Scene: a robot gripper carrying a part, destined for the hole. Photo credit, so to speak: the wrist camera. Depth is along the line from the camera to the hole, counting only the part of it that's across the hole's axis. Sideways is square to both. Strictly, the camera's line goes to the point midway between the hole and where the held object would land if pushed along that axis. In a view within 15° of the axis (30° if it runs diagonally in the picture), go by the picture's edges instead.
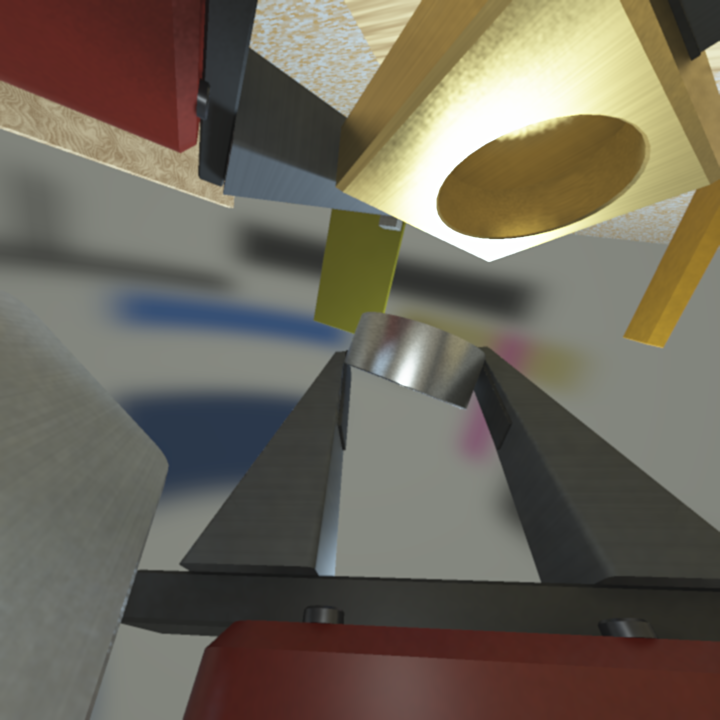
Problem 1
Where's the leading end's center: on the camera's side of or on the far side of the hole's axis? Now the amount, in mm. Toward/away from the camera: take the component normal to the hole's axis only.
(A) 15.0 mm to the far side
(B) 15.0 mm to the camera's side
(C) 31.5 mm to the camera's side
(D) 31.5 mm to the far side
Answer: A
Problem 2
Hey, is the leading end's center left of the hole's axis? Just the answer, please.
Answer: Yes
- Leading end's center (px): (420, 337)
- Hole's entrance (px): (524, 196)
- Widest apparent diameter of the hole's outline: 216 px
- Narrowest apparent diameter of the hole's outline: 105 px
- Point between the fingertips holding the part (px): (409, 361)
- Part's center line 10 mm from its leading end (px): (407, 370)
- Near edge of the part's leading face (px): (411, 319)
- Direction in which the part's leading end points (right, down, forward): [0.36, -0.93, 0.04]
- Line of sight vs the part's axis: 80°
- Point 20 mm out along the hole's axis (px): (521, 285)
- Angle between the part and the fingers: 50°
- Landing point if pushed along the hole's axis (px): (426, 240)
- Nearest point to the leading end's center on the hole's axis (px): (519, 328)
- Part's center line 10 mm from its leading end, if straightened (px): (417, 372)
